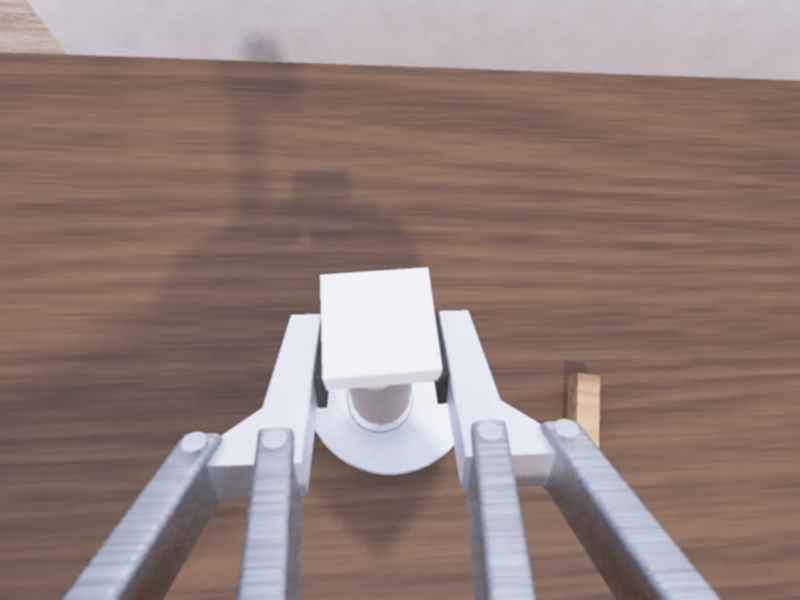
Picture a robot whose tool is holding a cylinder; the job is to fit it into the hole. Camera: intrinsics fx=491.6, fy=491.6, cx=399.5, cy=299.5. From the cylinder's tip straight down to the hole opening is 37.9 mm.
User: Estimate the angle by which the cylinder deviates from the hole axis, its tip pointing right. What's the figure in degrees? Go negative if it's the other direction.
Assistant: 4

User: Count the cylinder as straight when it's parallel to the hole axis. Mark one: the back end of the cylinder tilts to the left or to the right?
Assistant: left

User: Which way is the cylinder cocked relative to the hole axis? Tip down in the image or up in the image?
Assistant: down

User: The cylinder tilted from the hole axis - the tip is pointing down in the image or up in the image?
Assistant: down

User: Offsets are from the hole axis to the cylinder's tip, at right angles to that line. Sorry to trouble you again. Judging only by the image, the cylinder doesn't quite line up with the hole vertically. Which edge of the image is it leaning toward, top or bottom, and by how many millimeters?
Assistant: Bottom, 1.9 mm
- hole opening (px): [380, 398]
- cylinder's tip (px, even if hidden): [380, 395]
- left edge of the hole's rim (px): [353, 398]
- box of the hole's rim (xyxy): [354, 371, 407, 425]
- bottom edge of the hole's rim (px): [380, 425]
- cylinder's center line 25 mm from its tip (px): [380, 371]
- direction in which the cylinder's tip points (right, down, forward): [-0.02, 0.46, 0.89]
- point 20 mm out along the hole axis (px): [383, 394]
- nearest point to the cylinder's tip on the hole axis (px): [386, 389]
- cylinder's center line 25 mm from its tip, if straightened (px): [385, 387]
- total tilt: 12°
